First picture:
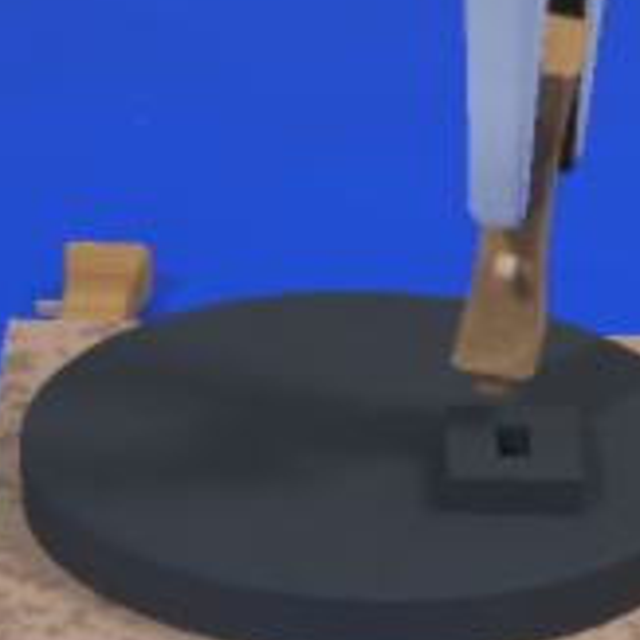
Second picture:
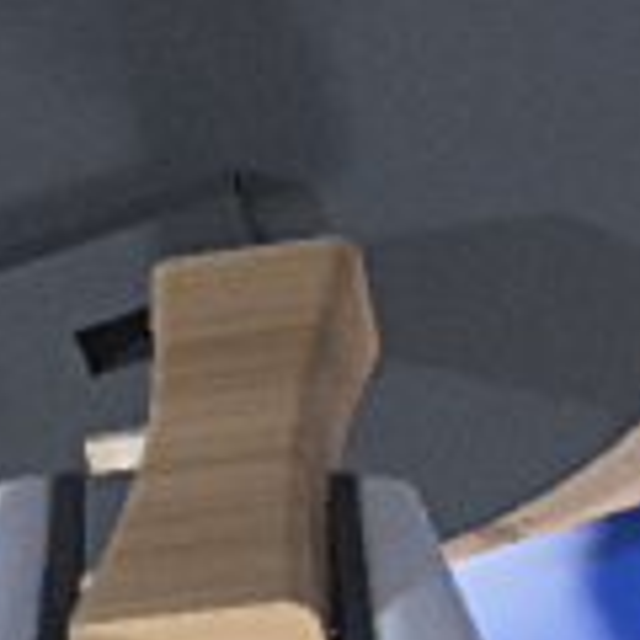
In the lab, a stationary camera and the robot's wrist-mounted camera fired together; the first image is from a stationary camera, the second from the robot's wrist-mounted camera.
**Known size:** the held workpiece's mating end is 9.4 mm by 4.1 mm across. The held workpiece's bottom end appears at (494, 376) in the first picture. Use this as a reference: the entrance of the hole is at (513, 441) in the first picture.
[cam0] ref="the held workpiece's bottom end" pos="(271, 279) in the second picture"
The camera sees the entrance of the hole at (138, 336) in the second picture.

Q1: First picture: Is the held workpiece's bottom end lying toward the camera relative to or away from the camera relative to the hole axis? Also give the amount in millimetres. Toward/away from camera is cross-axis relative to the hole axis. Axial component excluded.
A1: away, 12 mm
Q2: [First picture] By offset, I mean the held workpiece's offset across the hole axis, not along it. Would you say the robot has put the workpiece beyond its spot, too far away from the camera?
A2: Yes
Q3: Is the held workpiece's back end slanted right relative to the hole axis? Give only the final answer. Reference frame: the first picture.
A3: yes
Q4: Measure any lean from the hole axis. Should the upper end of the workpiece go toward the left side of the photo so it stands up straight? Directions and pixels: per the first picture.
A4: Yes
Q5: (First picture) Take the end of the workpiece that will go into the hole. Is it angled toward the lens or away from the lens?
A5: Away from the lens
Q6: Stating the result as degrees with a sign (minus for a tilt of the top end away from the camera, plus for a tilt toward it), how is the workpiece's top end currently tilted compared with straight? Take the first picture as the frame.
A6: +7.6°
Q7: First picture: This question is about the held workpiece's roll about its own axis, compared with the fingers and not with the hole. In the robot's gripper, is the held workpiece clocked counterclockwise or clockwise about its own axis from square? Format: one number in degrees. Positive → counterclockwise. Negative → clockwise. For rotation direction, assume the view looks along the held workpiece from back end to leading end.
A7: 12.3
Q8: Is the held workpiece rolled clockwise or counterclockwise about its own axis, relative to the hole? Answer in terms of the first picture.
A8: clockwise
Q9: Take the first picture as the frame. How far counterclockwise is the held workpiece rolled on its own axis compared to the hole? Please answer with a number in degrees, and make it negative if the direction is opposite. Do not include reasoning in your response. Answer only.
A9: -8.1
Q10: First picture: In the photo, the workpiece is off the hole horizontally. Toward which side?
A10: The left side
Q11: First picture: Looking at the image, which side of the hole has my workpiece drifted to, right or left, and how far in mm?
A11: Left, 3 mm
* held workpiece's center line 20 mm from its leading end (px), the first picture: (511, 253)
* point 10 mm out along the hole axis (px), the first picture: (517, 375)
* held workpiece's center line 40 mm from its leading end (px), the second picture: (219, 576)
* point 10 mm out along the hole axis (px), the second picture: (134, 389)
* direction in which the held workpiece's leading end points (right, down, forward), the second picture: [0.11, -0.44, 0.89]
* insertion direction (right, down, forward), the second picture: [0.00, -0.34, 0.94]
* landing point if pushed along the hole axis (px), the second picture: (269, 260)
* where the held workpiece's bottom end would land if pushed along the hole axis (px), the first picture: (492, 402)
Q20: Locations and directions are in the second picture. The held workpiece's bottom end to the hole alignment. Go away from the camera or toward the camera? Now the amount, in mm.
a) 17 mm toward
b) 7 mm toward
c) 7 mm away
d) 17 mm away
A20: c
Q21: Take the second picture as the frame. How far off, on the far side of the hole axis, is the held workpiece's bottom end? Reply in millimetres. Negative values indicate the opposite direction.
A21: -7
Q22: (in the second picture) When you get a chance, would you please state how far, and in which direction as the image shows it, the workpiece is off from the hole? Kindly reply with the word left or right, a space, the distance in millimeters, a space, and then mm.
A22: right 11 mm
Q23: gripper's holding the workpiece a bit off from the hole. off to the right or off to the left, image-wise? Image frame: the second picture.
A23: to the right
